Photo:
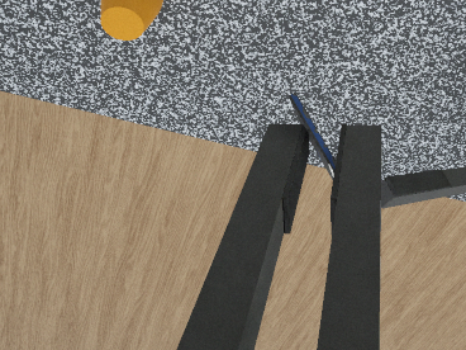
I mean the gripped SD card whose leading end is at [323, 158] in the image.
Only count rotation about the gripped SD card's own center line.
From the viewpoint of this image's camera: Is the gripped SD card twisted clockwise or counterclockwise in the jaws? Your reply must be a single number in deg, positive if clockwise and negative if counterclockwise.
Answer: -32
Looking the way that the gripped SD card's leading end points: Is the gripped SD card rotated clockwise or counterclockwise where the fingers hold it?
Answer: Counterclockwise
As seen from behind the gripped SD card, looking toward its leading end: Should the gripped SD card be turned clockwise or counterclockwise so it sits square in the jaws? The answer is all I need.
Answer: Clockwise
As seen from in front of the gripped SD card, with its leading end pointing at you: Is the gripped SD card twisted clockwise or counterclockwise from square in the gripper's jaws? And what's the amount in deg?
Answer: Clockwise, 32°
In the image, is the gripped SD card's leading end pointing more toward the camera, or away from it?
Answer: Away
